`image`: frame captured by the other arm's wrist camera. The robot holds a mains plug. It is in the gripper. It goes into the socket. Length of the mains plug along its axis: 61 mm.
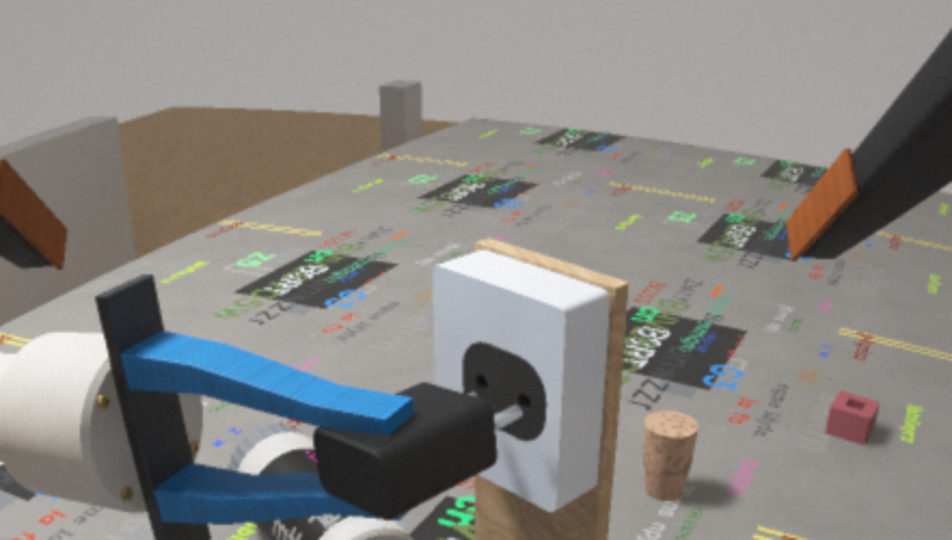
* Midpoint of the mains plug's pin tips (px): (496, 404)
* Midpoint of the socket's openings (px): (502, 391)
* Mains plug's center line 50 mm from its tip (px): (377, 461)
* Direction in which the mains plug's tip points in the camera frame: [0.72, -0.39, 0.57]
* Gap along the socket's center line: 4.7 mm
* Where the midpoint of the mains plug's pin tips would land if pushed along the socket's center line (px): (506, 399)
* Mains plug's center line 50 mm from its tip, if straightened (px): (377, 461)
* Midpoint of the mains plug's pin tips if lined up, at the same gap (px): (492, 396)
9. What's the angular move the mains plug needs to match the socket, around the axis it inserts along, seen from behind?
7 degrees clockwise
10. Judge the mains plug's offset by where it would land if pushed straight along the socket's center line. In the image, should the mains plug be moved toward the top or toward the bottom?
Top
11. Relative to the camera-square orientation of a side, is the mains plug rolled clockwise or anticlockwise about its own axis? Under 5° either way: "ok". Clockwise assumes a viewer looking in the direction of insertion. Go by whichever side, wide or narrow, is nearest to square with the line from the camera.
Clockwise
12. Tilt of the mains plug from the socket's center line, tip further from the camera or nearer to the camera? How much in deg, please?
0°
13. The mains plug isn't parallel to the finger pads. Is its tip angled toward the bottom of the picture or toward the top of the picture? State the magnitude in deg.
0°
